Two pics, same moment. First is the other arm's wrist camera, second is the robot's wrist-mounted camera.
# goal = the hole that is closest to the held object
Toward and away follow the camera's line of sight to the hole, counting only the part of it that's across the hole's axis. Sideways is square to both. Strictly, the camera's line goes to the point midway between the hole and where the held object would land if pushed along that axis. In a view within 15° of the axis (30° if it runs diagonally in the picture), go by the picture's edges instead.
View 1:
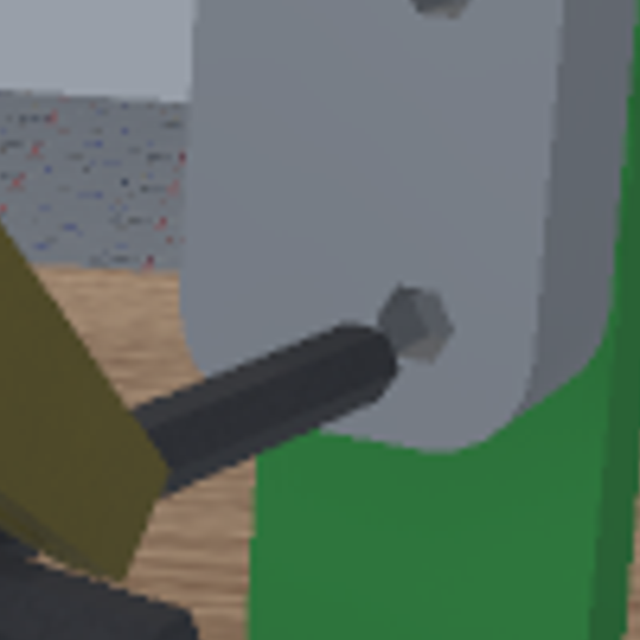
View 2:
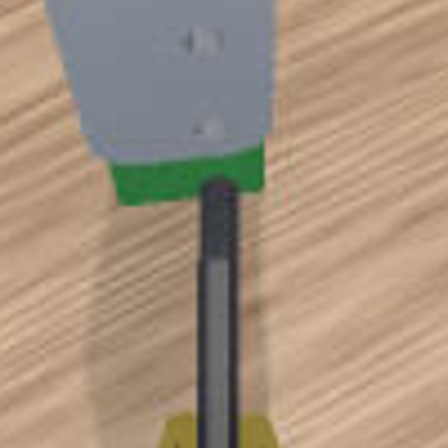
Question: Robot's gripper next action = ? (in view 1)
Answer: Tilt the held object's back end 4° toward the bottom of the picture and 5° toward the viewer, pivoting on its leading end. Twist it 3° anticlockwise, as seen from its back end. Then push it straight in.
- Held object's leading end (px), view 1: (366, 360)
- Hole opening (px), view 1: (415, 324)
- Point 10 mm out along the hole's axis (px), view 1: (355, 358)
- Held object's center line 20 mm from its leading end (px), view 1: (197, 431)
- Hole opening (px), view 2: (212, 129)
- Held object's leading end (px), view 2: (218, 183)
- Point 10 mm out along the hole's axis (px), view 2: (220, 194)
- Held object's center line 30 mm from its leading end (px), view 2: (218, 398)
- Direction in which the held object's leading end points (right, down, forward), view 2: [0.00, -0.98, 0.17]
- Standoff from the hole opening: 8.1 mm
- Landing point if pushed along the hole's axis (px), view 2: (212, 130)
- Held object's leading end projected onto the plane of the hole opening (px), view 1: (414, 332)
